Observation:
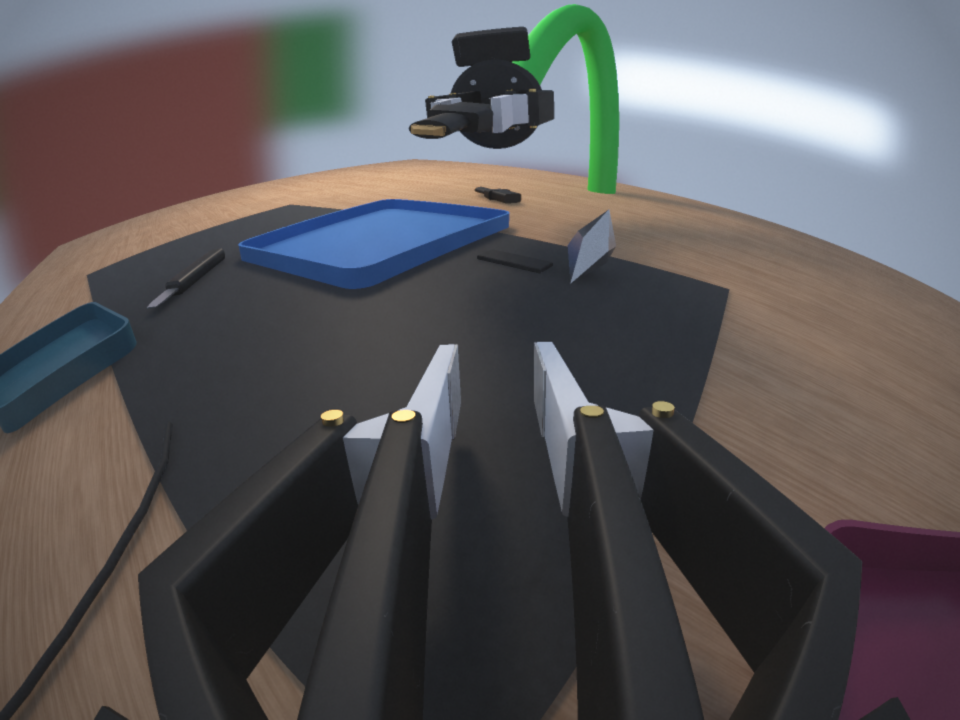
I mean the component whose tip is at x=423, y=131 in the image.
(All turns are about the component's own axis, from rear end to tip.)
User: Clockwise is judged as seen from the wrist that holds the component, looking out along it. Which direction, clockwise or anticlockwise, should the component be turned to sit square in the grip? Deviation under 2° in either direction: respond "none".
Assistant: clockwise
